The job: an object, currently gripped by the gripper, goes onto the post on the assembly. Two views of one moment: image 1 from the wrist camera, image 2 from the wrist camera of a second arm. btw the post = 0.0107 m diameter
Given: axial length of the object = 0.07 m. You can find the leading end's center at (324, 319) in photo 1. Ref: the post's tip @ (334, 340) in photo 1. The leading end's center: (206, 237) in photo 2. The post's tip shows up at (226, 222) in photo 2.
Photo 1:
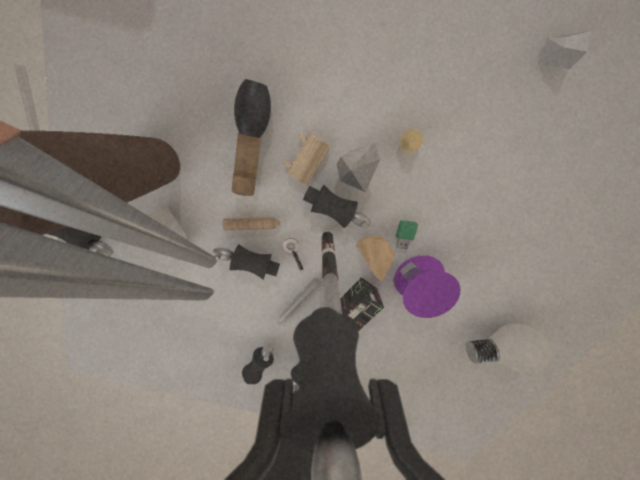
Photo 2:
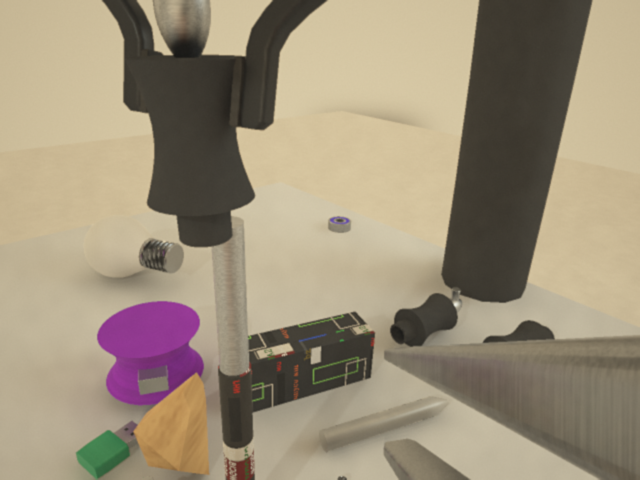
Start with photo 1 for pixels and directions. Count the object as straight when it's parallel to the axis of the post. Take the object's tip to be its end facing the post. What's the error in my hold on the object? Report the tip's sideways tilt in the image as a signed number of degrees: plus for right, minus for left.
-2.0°
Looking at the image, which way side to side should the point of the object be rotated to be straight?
Right
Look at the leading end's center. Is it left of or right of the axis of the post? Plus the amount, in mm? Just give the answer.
Left, 4.4 mm
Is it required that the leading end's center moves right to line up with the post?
Yes
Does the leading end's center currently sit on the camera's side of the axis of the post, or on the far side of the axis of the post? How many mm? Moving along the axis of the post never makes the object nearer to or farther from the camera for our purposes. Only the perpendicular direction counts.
Camera's side, 16.1 mm
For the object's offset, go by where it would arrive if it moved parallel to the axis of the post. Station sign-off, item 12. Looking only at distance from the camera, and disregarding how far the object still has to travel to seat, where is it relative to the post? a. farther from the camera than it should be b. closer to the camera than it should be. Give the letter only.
b
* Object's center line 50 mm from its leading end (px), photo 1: (333, 435)
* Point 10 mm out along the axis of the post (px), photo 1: (335, 356)
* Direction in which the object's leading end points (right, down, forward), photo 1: [-0.03, -0.40, 0.92]
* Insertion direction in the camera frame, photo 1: [0.00, -0.40, 0.92]
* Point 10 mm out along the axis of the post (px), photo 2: (225, 192)
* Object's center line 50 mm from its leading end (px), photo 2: (186, 48)
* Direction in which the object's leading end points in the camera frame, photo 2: [0.00, 0.92, 0.40]
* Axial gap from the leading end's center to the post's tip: 2.0 mm
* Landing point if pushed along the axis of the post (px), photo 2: (206, 243)
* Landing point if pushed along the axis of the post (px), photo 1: (324, 316)
